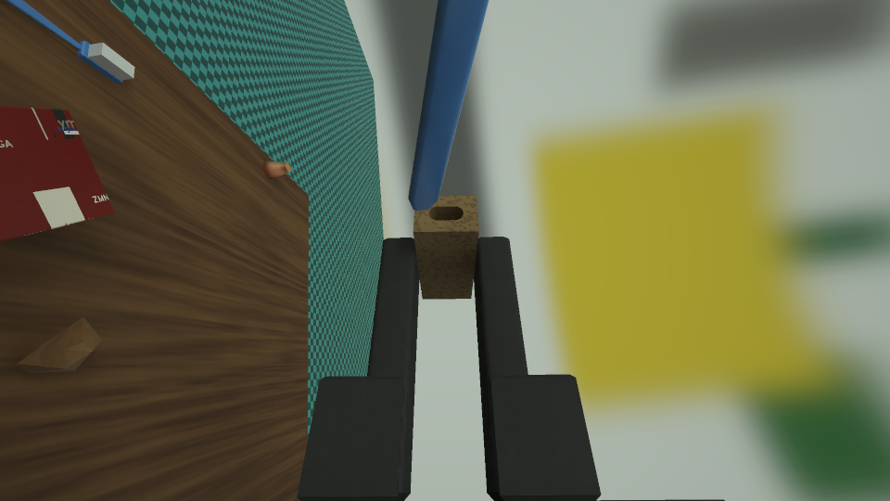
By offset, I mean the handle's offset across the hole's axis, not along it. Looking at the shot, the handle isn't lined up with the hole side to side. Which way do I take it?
Right

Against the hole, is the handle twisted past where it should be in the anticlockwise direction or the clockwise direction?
anticlockwise

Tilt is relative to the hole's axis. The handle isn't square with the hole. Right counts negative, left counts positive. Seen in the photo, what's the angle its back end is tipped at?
-11°

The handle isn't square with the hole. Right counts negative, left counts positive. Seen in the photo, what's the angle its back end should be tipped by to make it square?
11°

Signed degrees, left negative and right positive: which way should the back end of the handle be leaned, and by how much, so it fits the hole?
-11°

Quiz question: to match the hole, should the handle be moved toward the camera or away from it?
Away from it
